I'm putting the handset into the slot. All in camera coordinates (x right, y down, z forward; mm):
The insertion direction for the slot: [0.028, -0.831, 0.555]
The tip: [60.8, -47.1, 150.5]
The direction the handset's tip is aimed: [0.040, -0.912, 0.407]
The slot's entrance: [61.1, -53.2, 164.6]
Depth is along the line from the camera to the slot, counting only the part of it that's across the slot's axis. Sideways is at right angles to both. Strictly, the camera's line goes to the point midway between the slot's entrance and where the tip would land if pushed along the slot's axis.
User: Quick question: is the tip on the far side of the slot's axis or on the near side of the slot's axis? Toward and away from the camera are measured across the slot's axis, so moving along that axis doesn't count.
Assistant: Near side

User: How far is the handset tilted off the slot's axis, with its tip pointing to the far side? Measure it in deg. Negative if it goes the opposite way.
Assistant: -8

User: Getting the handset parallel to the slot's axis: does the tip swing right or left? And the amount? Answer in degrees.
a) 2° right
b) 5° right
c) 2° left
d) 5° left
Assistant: d

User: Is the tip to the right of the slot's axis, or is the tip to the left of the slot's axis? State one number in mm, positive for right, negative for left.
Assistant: 4.1
